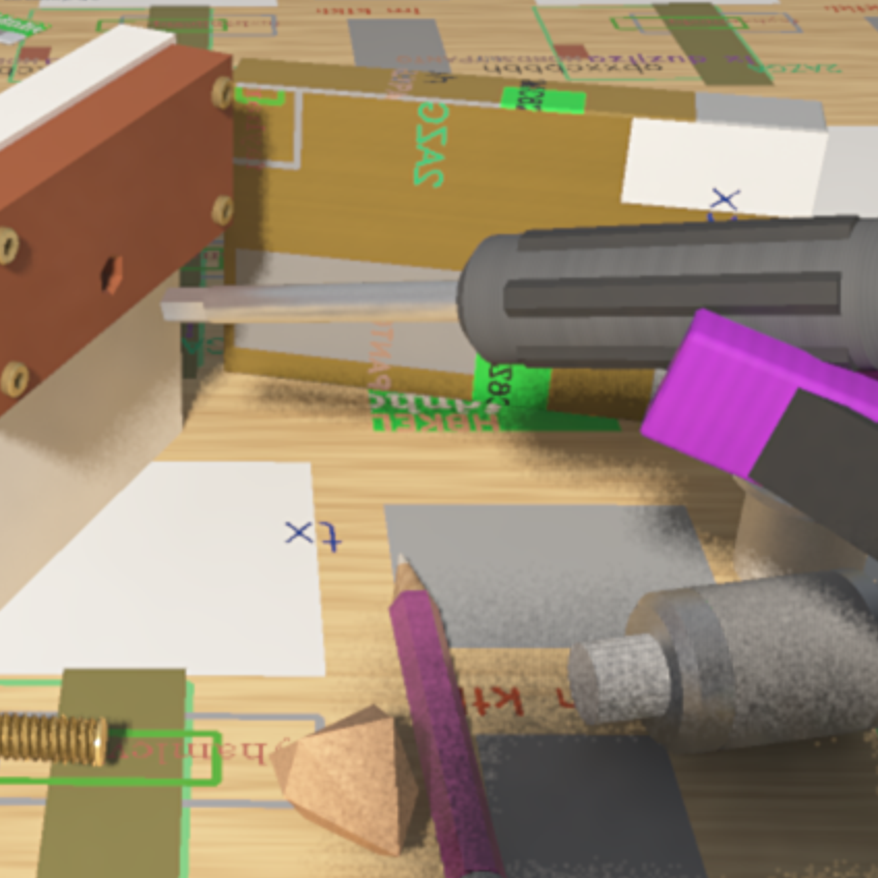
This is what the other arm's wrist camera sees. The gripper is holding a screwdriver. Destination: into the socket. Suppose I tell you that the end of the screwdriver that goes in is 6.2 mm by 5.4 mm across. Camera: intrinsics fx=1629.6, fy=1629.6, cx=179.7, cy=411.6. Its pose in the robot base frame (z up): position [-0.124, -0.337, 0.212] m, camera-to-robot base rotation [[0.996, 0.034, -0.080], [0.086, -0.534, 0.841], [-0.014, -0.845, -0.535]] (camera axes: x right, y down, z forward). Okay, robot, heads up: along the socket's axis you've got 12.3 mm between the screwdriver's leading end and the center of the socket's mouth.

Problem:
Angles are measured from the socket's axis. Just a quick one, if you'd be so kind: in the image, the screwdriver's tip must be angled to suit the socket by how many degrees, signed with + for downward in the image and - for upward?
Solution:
-12°

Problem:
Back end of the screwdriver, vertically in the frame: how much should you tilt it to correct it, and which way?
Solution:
12°, down

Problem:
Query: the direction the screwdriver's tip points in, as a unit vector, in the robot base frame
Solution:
[-0.81, 0.50, -0.31]

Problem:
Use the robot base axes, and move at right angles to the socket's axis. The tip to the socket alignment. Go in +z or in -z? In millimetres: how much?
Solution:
3 mm +z

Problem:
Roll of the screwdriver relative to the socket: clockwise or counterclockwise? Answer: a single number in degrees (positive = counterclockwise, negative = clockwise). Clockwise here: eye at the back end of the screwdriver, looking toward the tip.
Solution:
-2

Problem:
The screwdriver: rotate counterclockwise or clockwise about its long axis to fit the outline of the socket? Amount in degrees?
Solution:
2 deg counterclockwise

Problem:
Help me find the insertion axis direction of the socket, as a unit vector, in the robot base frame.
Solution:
[-0.91, 0.41, 0.00]

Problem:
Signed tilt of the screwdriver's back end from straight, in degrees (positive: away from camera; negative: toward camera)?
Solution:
-16°

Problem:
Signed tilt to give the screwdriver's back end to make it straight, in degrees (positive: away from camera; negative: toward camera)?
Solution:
+16°
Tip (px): (170, 305)
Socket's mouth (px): (111, 274)
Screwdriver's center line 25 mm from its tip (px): (286, 303)
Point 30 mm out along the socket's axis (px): (265, 313)
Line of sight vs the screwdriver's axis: 49 deg
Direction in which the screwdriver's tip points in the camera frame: [-0.76, -0.03, 0.65]
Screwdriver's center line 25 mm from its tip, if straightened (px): (301, 339)
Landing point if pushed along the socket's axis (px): (109, 289)
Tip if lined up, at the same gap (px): (172, 290)
